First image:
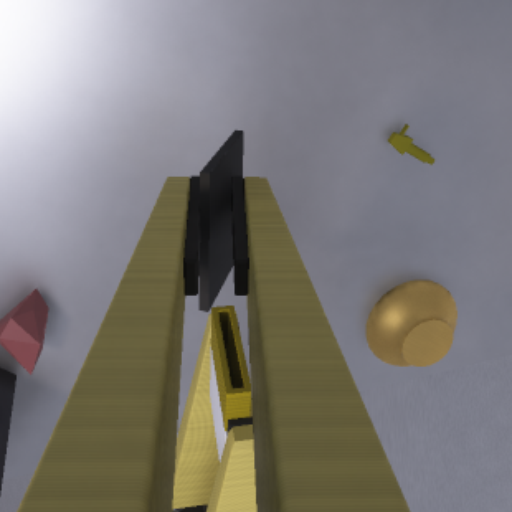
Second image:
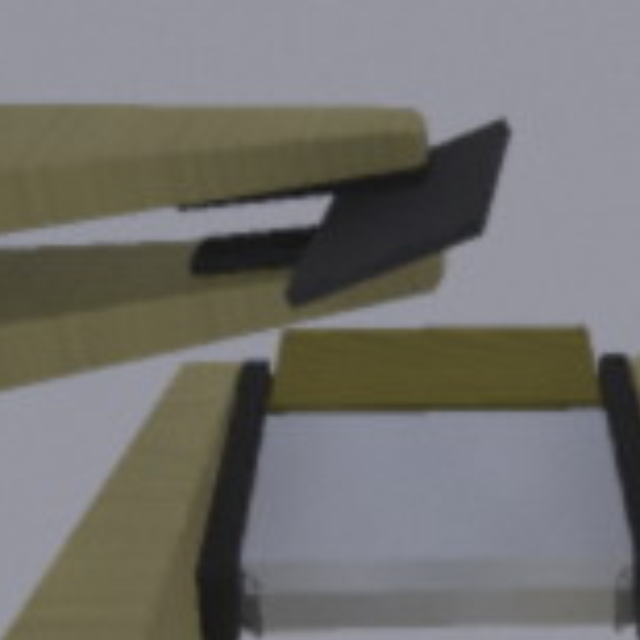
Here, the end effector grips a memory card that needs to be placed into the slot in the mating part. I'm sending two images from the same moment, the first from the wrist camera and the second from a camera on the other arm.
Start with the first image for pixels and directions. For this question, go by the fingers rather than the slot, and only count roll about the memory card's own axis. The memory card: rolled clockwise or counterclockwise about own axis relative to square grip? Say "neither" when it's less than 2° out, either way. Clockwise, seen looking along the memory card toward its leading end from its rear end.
clockwise
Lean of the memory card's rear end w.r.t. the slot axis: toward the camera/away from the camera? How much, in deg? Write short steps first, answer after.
If it were straight, the memory card would be seen about 47° from end-on
It's seen about 56° from end-on
Its rear end leans 56 - 47 = 9° away from the camera, so its leading end points toward the camera
=> away, 9°
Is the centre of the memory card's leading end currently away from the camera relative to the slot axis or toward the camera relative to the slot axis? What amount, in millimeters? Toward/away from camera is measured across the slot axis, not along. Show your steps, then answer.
The first image: leading end at [221, 280], slot at [230, 346]
The second image: leading end at [381, 266], slot at [435, 357]
Let g be the gap along the axis, d the offset away from the first image's camera, and s the offset to the right in the first image
s ≈ -2.8 mm
In the first image it looks 14.0 mm out along the axis: 0.66 g + 0.75 d + 0.01 s = 14.0
In the second image it looks -5.8 mm across the axis (right is positive): 0.98 d - 0.17 s = -5.8
Solving: g = 28.5 mm, d = -6.4 mm
=> toward, 6.4 mm
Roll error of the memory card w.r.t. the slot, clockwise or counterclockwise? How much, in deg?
clockwise, 26°
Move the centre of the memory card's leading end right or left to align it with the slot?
right
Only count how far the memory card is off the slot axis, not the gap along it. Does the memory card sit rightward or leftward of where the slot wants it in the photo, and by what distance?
Leftward, 2.8 mm
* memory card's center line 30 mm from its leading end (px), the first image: [223, 158]
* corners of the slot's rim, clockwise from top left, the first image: [218, 311], [228, 310], [244, 386], [232, 387]
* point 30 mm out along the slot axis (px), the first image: [234, 255]
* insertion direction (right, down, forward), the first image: [-0.03, 0.88, 0.48]
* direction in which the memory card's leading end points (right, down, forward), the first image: [-0.02, 0.94, 0.35]
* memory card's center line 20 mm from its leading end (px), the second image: [409, 195]
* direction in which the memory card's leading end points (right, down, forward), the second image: [-0.12, 0.42, -0.90]
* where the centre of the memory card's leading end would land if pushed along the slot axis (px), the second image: [373, 394]
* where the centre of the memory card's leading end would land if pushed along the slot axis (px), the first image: [218, 366]
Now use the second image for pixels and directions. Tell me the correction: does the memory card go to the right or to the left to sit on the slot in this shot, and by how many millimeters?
To the right, 5.6 millimeters
